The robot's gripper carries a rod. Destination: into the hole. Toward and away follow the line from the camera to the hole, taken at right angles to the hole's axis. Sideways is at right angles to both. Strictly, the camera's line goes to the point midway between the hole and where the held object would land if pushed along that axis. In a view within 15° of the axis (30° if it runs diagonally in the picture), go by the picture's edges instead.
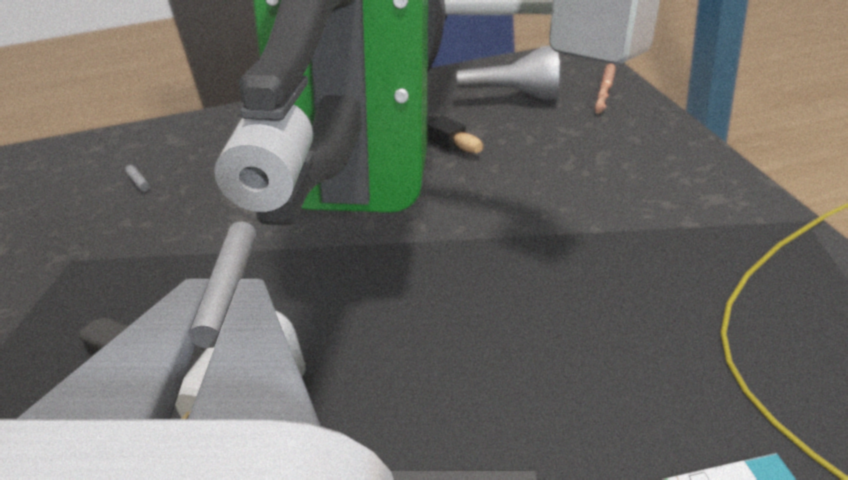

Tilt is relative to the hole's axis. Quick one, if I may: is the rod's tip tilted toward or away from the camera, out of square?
Away
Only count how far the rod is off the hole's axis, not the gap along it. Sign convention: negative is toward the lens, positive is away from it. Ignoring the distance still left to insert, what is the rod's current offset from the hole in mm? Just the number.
11.7
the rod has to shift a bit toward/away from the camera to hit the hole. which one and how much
toward, 11.7 mm
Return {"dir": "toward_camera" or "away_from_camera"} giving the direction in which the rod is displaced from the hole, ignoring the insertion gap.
{"dir": "away_from_camera"}
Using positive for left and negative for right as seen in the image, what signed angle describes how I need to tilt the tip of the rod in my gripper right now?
-3°
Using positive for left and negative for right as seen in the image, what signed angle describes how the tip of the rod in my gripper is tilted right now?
3°
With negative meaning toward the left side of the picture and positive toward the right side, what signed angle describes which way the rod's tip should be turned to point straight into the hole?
+3°
